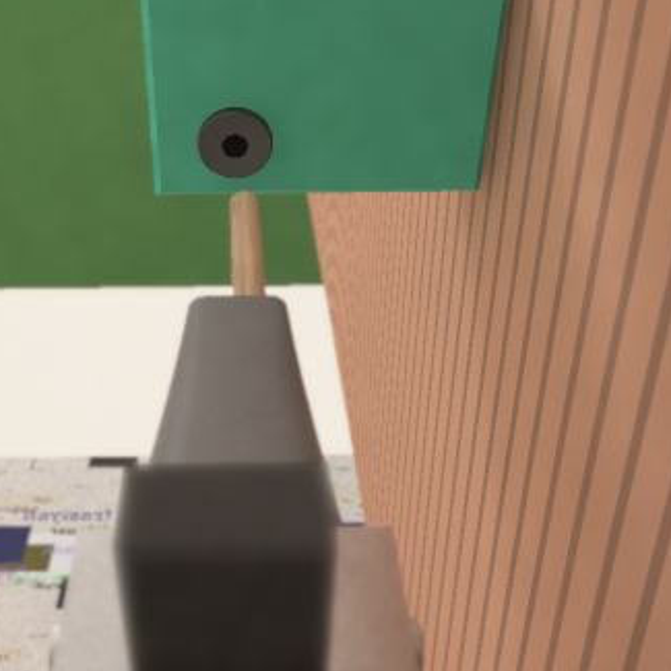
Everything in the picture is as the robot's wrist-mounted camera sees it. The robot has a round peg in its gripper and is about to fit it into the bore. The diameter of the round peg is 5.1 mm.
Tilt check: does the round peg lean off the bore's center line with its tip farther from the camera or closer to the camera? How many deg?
3° closer
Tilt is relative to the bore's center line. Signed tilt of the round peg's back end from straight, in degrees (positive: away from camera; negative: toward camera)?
+3°
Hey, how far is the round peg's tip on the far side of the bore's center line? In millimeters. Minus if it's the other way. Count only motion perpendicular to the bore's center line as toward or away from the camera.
0
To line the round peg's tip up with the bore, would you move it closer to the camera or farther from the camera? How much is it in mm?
0 mm
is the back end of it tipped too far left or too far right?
right
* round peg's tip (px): [244, 203]
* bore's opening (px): [235, 146]
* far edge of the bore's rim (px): [235, 158]
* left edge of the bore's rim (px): [221, 146]
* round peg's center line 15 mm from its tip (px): [247, 253]
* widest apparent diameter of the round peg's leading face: 28 px
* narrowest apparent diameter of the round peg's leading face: 24 px
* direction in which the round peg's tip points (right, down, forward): [-0.03, -0.58, 0.82]
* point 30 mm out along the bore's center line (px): [234, 225]
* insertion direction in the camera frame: [0.00, -0.53, 0.85]
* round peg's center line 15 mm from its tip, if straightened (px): [244, 249]
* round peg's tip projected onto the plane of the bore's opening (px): [243, 144]
